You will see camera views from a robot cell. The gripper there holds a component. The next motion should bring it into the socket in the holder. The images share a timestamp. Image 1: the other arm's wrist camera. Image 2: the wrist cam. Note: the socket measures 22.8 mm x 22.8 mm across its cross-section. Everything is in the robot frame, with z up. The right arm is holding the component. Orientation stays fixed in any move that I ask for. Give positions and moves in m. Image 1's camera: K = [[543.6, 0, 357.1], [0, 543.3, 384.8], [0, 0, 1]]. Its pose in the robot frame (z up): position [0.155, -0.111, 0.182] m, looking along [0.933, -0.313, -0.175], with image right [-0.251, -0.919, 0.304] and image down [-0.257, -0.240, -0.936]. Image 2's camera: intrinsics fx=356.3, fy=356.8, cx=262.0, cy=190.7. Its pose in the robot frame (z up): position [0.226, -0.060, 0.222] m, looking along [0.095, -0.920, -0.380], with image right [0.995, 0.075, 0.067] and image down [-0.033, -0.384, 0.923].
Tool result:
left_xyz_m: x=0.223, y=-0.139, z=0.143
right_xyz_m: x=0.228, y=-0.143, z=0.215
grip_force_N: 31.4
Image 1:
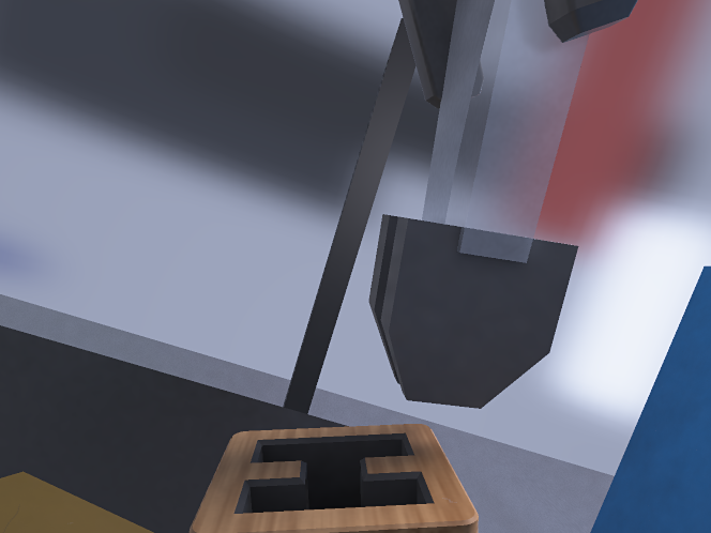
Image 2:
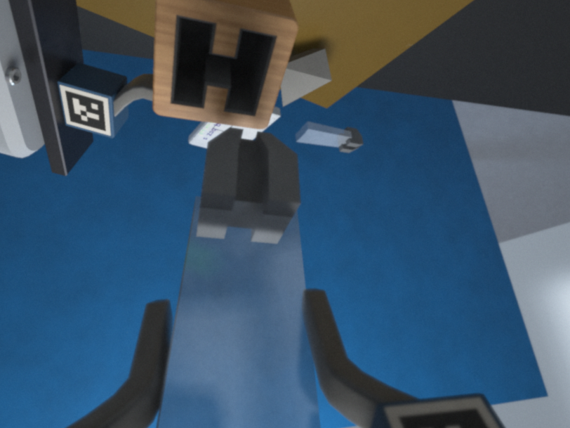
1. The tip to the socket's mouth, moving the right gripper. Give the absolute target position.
x=0.221, y=-0.128, z=0.202
